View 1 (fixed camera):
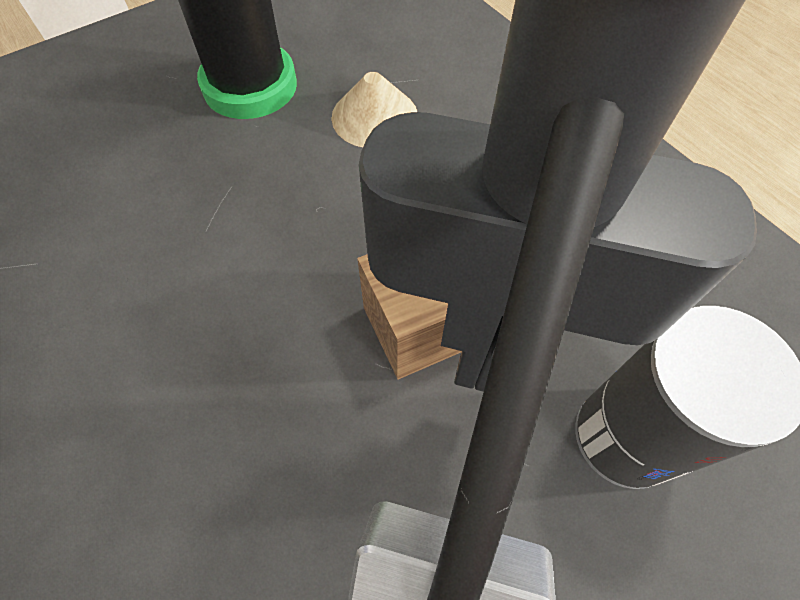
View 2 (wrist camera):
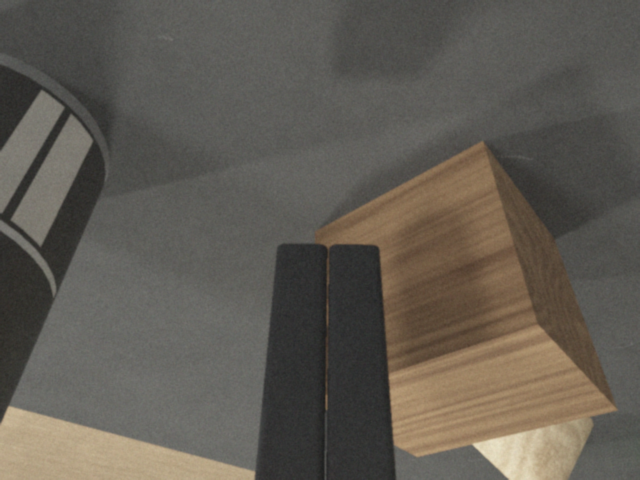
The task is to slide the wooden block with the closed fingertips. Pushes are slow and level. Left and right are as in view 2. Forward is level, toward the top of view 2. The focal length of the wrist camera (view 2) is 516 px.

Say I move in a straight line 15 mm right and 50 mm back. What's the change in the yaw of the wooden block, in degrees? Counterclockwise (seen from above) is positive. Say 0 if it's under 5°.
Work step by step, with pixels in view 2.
The push goes from (328, 261) to (372, 361).
In view 2, it goes mostly down.
The center of mass is at (447, 309). Projected to the push's height, it's at (457, 365).
The push's line passes left of the center of mass.
Pushing down, left of the center of mass, turns it counterclockwise.
Answer: 23

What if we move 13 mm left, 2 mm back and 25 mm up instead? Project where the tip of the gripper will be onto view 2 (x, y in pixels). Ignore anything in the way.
(265, 356)

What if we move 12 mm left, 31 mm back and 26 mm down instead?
(291, 257)

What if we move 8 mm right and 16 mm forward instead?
(365, 216)

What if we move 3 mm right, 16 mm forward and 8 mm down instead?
(340, 192)
